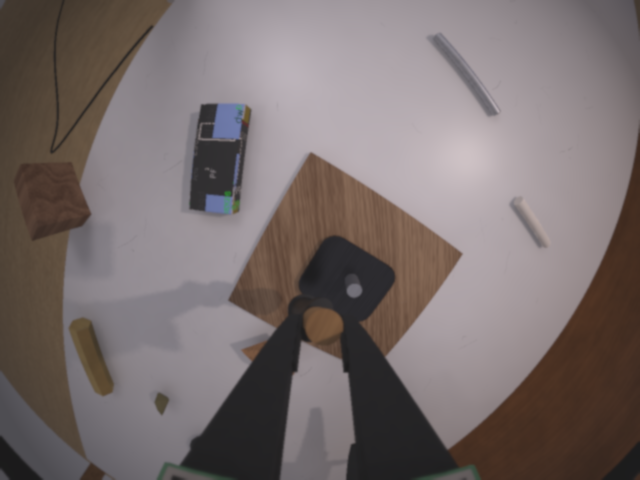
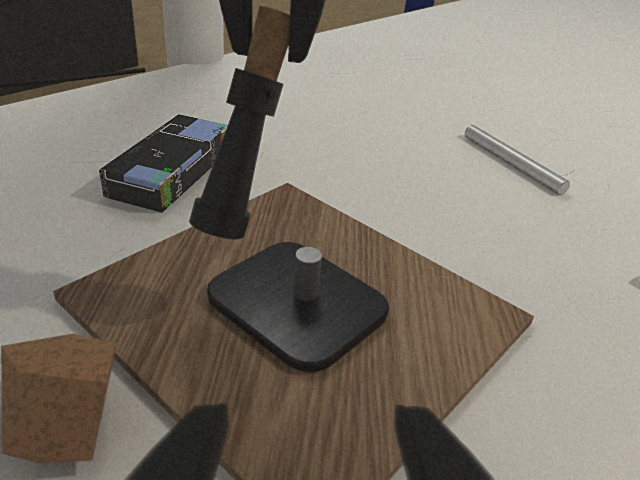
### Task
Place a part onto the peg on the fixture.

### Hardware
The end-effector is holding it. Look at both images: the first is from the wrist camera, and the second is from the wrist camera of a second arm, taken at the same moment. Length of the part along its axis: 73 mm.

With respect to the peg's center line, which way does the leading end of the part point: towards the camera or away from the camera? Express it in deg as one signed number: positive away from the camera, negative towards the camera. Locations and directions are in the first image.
23
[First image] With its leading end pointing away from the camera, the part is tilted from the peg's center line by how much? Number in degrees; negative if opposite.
23
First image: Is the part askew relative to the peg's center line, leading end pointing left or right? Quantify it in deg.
11° left
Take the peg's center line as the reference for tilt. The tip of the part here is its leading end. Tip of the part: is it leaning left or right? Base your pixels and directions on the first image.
Left.
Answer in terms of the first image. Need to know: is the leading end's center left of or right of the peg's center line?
Left
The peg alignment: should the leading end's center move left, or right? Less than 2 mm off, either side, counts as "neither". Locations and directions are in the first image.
Right
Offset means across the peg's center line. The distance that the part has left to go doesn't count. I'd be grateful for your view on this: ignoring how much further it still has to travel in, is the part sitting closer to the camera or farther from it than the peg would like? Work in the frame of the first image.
farther
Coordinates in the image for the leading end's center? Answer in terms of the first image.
(303,310)
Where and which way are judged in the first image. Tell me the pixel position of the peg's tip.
(354,290)
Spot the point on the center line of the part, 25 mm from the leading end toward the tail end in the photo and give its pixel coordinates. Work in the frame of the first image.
(308,313)
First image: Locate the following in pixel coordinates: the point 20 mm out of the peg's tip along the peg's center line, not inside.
(358,305)
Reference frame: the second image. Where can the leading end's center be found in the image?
(216,229)
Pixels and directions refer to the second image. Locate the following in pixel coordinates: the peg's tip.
(308,254)
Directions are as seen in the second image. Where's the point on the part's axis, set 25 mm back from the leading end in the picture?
(236,159)
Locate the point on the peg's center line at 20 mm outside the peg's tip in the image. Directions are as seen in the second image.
(312,207)
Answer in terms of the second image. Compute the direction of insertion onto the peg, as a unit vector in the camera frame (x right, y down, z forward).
[-0.07, 0.81, 0.58]
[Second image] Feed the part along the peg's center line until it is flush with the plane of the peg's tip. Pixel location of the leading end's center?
(217,252)
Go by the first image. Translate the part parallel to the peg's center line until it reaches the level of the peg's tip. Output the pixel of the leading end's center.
(304,302)
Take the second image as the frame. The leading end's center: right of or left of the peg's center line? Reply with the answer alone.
Left
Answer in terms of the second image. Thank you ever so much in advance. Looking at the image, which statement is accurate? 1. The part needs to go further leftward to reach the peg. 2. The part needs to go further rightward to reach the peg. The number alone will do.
2
